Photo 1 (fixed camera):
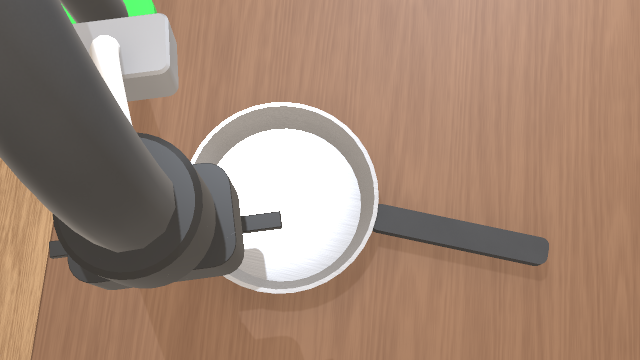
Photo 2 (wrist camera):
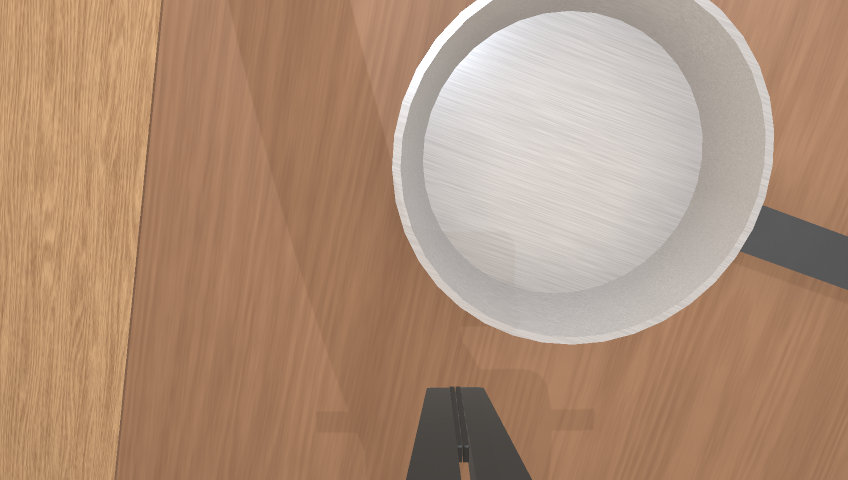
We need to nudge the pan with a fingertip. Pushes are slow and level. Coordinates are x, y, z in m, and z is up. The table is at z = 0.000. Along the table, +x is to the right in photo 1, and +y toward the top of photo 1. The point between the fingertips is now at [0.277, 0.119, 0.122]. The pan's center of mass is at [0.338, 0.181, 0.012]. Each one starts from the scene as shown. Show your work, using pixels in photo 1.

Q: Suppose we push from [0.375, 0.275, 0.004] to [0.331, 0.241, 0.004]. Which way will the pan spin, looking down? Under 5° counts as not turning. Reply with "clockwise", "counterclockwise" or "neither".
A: Center of mass: [295, 204]
Path: [337, 102] to [287, 138]
Looking along the push, its line passes 0.052 m right of the center of mass.
Pushing on the right turns it counterclockwise.
Answer: counterclockwise

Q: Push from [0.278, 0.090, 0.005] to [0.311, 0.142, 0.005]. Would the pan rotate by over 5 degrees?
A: Center of mass: [295, 204]
Path: [221, 313] to [263, 251]
Looking along the push, its line passes 0.001 m left of the center of mass.
That leaves almost no lever to turn it.
Answer: No.
